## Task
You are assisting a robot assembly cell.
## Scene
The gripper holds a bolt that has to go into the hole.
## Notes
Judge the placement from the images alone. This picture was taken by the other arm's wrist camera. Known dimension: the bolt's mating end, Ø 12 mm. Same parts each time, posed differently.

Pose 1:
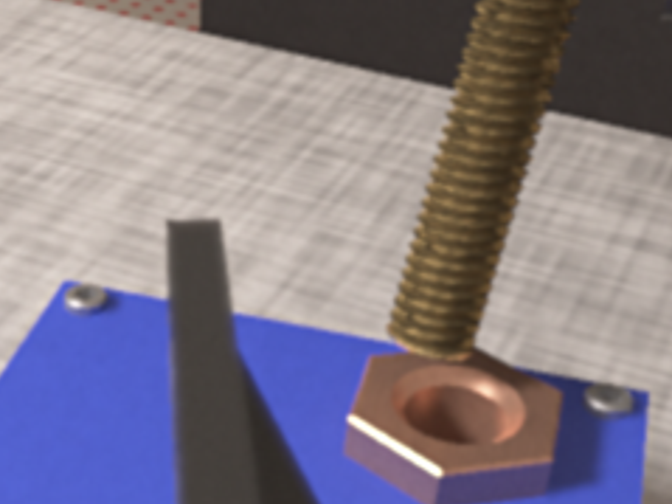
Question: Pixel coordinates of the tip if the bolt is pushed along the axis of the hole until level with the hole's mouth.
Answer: (422, 381)

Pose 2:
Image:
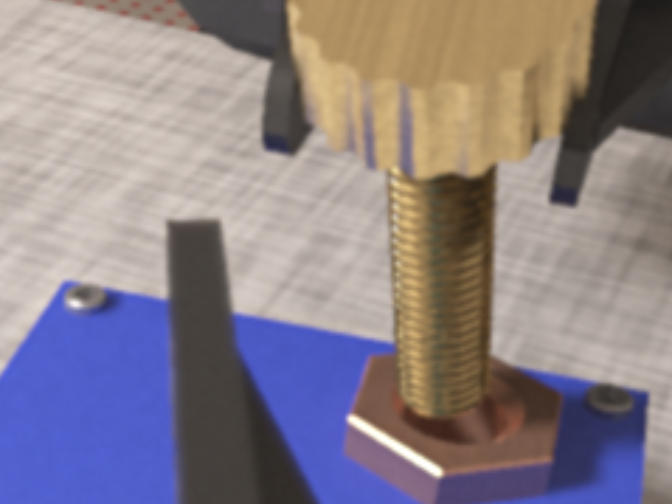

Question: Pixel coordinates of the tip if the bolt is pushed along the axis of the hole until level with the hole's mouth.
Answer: (438, 408)

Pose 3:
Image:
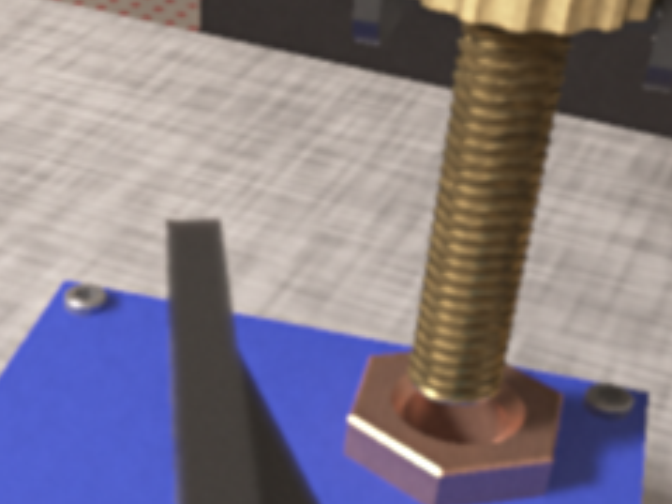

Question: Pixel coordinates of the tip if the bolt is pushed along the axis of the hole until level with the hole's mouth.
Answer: (447, 416)

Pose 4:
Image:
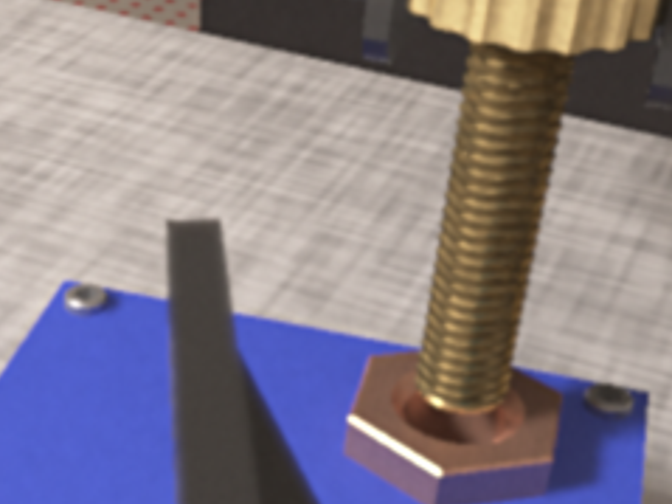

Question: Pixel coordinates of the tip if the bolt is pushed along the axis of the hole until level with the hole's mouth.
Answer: (457, 403)

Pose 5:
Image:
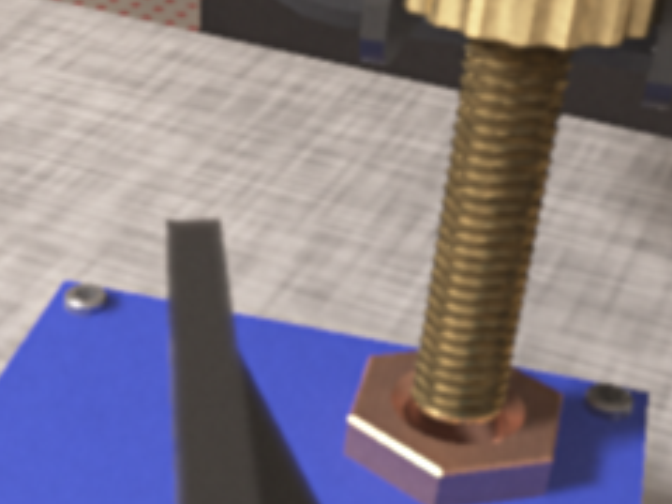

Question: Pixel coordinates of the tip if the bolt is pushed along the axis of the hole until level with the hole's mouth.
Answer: (454, 412)

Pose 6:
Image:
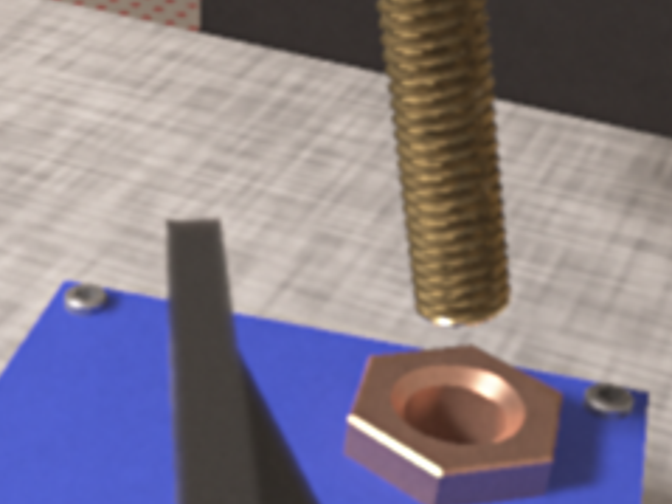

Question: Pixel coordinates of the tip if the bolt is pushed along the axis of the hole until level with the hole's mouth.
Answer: (444, 411)

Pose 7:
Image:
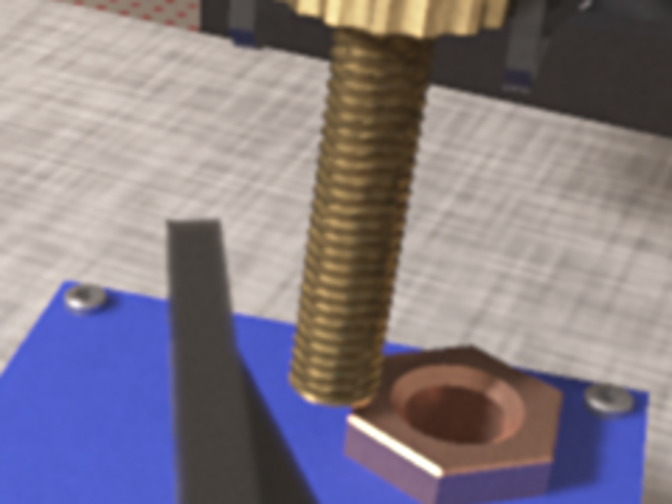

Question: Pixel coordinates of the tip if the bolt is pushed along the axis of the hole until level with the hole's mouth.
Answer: (331, 397)

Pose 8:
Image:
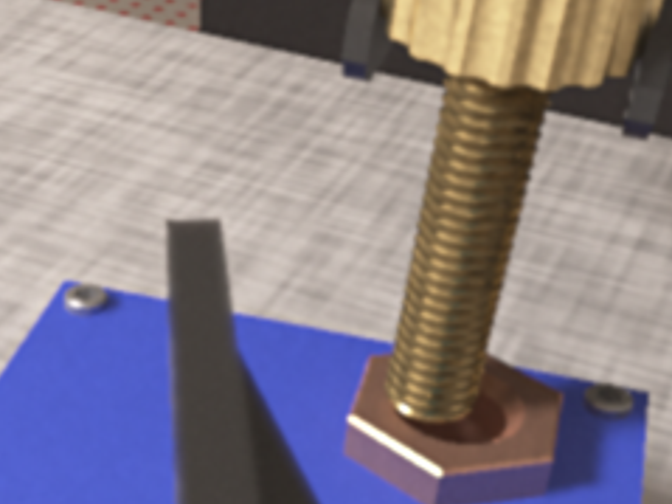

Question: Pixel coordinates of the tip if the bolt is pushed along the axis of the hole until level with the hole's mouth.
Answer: (429, 397)
